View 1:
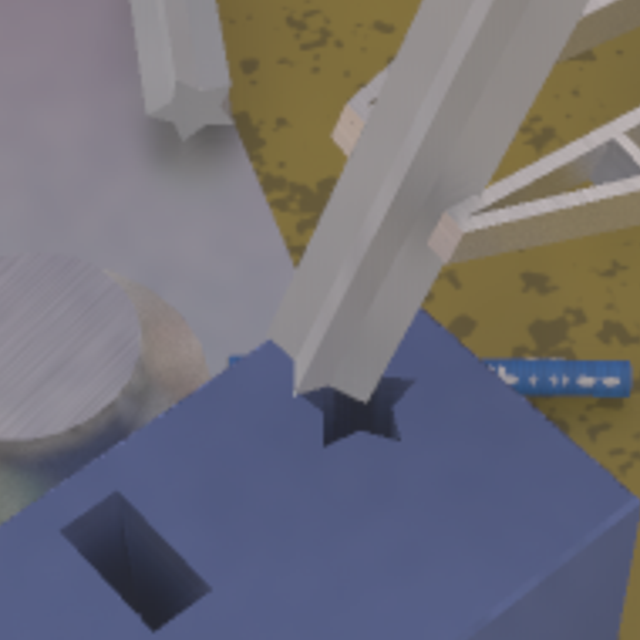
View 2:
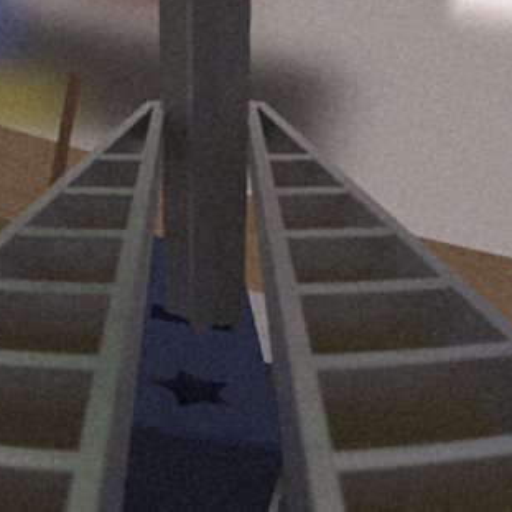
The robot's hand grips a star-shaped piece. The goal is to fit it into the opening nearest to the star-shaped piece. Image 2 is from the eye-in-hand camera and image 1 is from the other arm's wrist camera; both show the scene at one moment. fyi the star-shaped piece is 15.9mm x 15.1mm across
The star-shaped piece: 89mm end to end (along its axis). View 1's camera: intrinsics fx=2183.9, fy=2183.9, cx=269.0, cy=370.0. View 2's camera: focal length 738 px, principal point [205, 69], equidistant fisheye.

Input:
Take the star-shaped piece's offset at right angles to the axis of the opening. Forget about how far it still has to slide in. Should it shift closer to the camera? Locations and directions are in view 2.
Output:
Yes

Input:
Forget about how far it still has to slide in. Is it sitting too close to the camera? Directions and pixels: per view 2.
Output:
No

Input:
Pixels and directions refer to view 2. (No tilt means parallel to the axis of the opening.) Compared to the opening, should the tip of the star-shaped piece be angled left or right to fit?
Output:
Left.

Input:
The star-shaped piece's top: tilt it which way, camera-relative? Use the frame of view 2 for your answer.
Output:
Away from the camera.

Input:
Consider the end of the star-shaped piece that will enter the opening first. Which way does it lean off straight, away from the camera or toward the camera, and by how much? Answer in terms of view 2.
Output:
Away from the camera, 15.1°

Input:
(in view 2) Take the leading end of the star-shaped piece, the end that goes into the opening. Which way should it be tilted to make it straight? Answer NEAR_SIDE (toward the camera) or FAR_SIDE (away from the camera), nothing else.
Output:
NEAR_SIDE

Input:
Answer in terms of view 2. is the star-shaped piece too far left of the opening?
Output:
yes

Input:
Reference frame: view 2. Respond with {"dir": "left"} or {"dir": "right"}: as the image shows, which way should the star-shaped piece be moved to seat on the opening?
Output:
{"dir": "right"}
